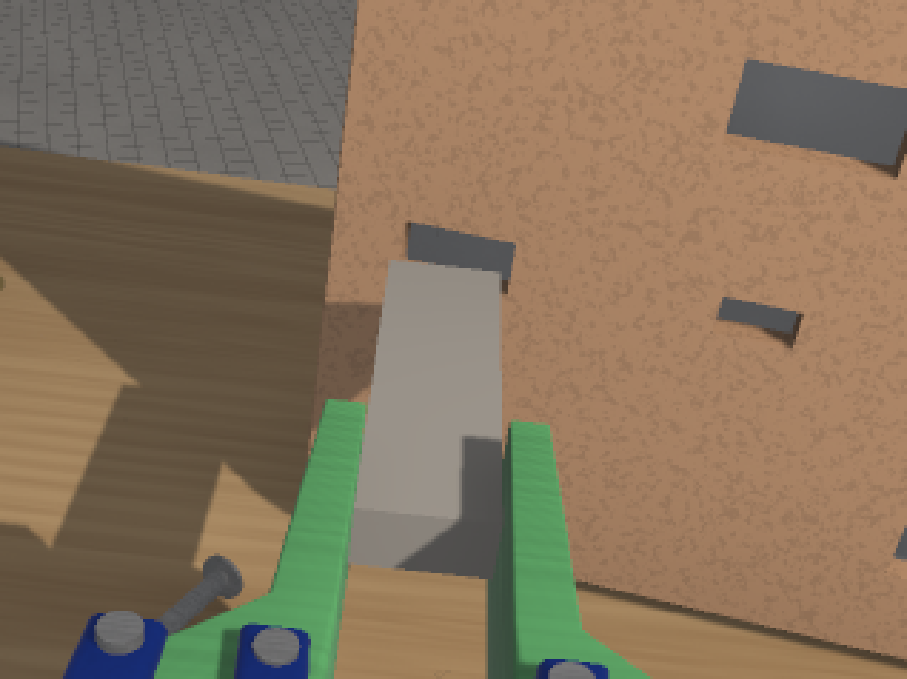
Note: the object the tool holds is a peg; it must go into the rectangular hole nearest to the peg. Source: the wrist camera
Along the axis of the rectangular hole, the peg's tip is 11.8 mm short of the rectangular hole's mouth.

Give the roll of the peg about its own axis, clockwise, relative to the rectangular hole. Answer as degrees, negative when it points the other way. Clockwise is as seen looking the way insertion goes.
-2
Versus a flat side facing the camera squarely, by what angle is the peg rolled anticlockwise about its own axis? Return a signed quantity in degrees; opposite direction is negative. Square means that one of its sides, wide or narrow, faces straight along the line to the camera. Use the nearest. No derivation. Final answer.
-3
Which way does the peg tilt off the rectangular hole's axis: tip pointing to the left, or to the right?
Left
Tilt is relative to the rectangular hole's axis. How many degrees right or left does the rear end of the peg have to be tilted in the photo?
9° left.
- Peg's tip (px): (441, 289)
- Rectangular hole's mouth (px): (456, 258)
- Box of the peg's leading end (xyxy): [384, 259, 500, 319]
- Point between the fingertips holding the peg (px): (428, 481)
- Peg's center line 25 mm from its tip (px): (436, 368)
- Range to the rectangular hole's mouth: 22.8 cm
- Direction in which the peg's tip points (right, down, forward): [0.06, -0.54, 0.84]
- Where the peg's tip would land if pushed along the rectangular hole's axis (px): (454, 259)
